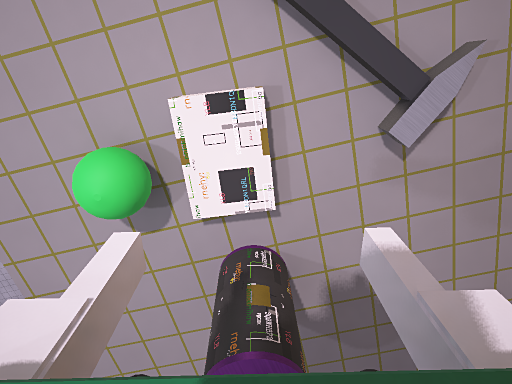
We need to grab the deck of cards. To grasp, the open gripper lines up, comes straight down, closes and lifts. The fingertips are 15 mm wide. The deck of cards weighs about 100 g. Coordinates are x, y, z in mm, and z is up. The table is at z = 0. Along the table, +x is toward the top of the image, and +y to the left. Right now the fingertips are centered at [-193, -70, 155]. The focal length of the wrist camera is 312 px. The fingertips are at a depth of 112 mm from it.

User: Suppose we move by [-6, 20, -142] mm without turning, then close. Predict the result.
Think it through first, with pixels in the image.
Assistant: Open fingertips: [176, 158] and [275, 156]
Their height above the table: 13 mm
Way in: clear.
The fingers overlap it by 6 mm from their tips.
Width at the pads: 70 mm
Once gripped, the pads press on it about 5° from head-on.
Weight: about 100 g
Center of mass: [226, 155], 1 mm horizontally from the middle of where it's gripped
The pads can hold that.
Answer: It's held firmly, and lifts cleanly.

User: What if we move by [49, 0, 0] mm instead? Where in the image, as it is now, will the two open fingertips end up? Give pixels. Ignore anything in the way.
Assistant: [121, 108] and [382, 104]

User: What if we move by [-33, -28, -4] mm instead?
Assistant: [227, 313] and [416, 309]
